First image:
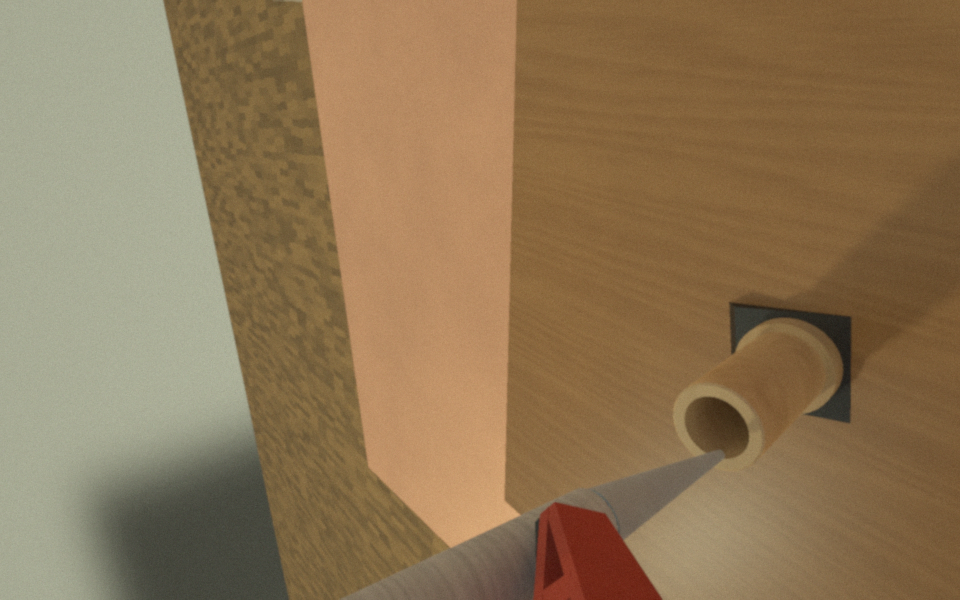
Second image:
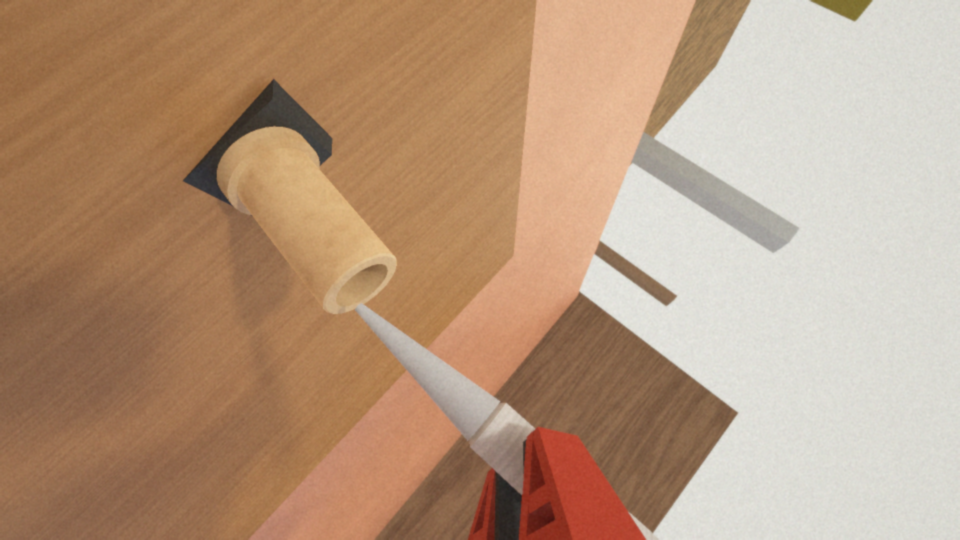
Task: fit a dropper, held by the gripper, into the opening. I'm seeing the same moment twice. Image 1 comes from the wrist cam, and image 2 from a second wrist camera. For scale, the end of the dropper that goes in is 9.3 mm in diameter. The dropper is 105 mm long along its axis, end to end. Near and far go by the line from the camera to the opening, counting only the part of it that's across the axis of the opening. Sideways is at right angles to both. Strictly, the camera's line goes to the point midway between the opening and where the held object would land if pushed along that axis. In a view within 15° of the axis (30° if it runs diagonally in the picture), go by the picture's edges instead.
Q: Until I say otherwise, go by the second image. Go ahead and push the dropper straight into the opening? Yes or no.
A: No. Tilt the dropper's tail end 8 degrees to the left and 4 degrees toward the viewer, pivoting on its tip. Move the dropper 3.3 mm to the right and 2.3 mm away from the viewer. Then slide it straight in.
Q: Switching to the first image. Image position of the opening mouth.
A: (715,427)
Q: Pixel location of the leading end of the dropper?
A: (720,454)
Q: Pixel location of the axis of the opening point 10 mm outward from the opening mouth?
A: (690,449)
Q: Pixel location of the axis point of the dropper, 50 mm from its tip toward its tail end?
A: (512,563)
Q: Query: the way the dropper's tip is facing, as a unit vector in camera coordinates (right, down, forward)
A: [0.80, -0.15, 0.58]
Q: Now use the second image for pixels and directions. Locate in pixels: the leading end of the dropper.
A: (358,306)
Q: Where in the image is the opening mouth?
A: (362,285)
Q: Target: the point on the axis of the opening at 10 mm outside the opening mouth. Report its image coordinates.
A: (391,320)
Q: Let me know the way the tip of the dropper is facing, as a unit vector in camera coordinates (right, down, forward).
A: [-0.76, -0.63, 0.18]
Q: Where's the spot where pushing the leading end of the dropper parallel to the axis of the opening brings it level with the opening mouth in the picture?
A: (346,291)
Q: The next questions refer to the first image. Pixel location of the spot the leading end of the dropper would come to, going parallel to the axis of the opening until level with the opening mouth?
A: (730,445)
